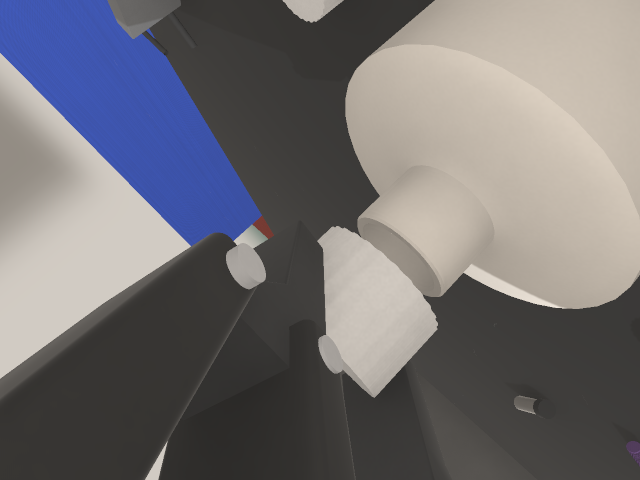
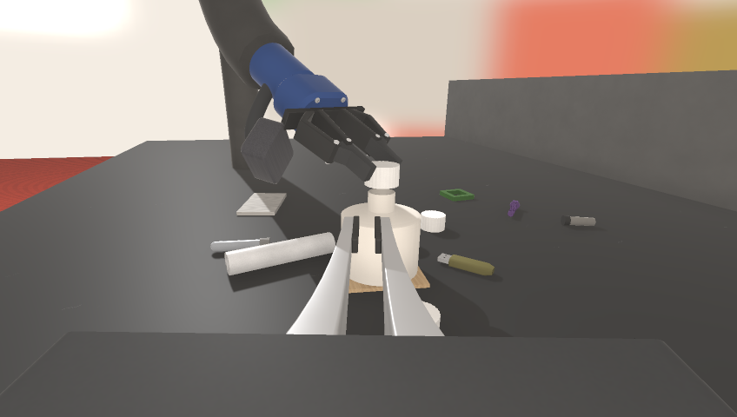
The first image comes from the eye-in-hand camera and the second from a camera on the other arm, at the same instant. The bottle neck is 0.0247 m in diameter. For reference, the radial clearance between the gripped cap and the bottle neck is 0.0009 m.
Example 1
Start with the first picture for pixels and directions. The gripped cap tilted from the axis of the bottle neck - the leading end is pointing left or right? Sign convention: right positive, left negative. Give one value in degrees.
+0.3
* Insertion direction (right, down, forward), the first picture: [0.71, -0.67, 0.21]
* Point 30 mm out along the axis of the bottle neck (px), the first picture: (298, 358)
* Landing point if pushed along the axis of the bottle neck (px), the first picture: (399, 259)
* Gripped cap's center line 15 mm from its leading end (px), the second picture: (382, 168)
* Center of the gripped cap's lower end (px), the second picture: (381, 184)

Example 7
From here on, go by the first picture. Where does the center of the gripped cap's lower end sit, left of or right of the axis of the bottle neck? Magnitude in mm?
Right, 0.6 mm
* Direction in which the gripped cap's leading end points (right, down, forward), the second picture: [-0.02, 0.95, 0.31]
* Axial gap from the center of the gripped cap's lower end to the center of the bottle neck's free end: 6.2 mm
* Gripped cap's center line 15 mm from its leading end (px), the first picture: (331, 328)
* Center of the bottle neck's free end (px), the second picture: (381, 191)
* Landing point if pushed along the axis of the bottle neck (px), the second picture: (381, 191)
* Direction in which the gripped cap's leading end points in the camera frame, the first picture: [0.71, -0.67, 0.21]
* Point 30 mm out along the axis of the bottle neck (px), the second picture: (382, 158)
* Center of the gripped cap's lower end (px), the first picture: (380, 279)
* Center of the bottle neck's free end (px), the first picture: (396, 257)

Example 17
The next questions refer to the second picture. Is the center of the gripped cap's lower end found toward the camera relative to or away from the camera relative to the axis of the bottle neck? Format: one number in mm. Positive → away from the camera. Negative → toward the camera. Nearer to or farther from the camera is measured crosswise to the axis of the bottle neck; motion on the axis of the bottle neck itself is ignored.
+0.6
